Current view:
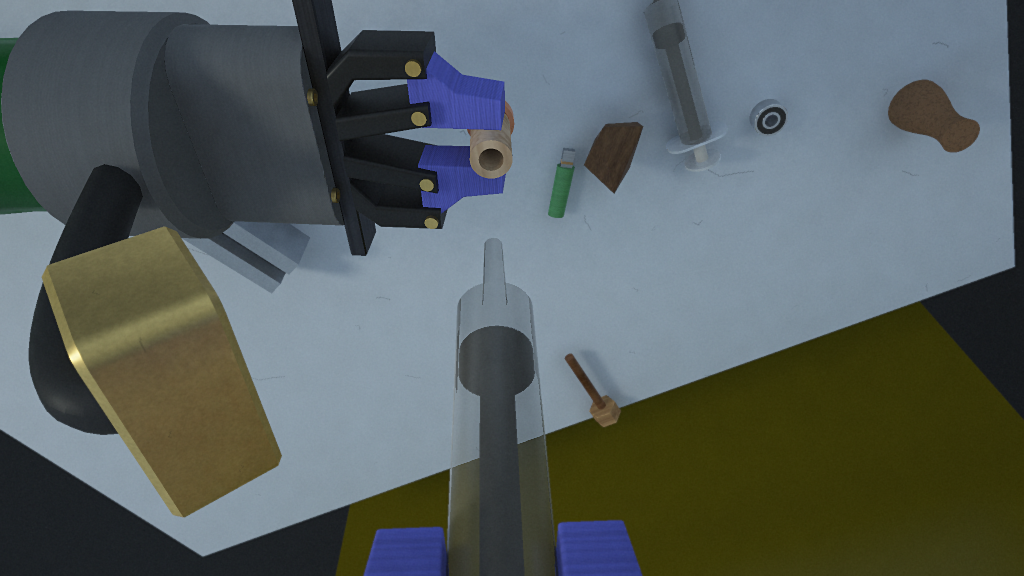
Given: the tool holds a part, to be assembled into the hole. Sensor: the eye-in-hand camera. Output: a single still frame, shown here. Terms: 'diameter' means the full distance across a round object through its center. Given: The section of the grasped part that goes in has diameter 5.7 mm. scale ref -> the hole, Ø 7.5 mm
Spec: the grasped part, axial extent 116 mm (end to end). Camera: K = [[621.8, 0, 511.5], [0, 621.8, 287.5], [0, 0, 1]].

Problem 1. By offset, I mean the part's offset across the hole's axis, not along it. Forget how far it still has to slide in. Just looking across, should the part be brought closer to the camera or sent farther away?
closer
